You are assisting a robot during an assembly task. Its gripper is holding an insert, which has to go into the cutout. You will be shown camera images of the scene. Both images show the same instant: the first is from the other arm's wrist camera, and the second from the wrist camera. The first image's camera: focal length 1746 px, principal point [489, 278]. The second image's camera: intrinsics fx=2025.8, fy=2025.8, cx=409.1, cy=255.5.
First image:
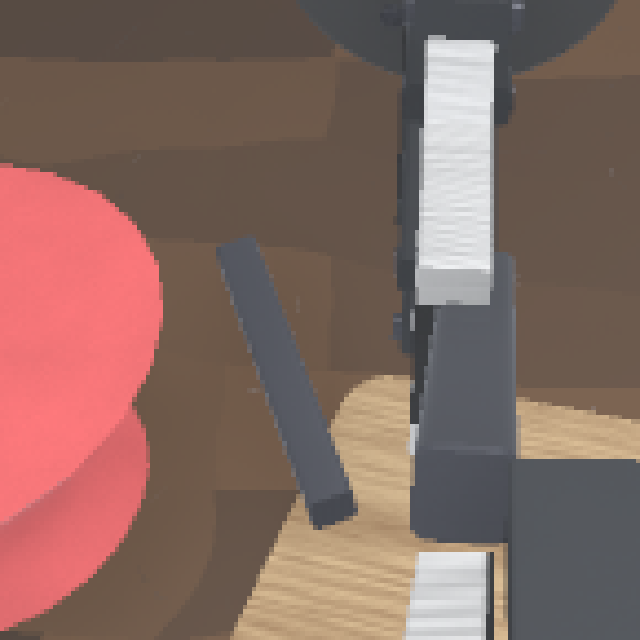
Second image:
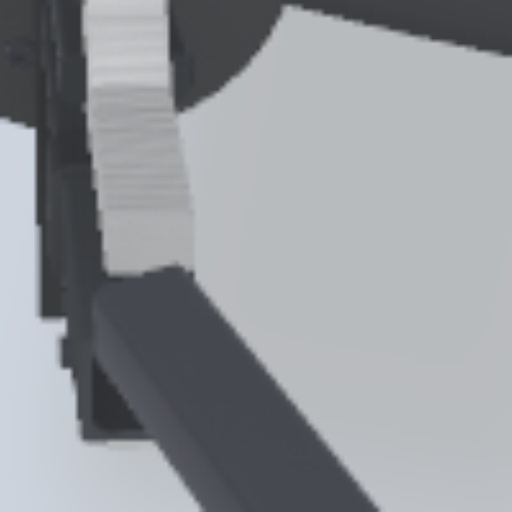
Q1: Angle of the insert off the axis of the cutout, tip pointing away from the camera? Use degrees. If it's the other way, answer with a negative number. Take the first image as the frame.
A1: -18
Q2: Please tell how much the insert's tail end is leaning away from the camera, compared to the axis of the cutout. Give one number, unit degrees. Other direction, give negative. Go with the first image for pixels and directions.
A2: 18
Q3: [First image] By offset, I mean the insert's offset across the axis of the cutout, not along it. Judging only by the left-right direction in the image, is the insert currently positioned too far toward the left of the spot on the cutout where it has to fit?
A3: Yes
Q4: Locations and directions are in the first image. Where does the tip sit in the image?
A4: [463, 496]
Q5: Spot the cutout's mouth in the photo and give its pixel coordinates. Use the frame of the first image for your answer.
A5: [574, 512]
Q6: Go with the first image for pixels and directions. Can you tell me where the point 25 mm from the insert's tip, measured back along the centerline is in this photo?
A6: [468, 418]
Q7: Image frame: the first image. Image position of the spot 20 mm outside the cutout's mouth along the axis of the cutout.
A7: [566, 397]
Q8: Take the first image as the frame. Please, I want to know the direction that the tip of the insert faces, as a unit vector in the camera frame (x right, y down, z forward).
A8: [-0.01, 0.24, -0.97]
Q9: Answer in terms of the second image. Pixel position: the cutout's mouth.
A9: [143, 389]
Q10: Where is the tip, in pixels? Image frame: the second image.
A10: [140, 312]
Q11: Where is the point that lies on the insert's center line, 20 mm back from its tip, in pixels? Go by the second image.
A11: [218, 417]
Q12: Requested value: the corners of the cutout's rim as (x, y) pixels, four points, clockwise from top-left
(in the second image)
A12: [91, 350], [195, 345], [192, 427], [91, 432]
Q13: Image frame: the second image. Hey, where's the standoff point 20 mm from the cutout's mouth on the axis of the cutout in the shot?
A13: [159, 503]
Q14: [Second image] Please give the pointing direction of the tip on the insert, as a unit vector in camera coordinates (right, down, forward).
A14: [-0.49, -0.50, 0.71]
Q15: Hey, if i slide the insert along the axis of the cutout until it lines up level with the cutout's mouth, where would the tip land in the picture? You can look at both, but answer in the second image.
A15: [138, 303]
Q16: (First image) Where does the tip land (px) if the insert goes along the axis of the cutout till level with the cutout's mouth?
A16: [463, 507]
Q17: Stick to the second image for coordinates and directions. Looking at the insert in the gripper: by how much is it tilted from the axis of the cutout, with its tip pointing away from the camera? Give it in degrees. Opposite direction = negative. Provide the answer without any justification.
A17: -3
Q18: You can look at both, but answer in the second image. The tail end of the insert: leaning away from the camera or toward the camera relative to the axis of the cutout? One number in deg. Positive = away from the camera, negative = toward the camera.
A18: 3
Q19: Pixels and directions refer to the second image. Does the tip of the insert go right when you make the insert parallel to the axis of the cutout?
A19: yes
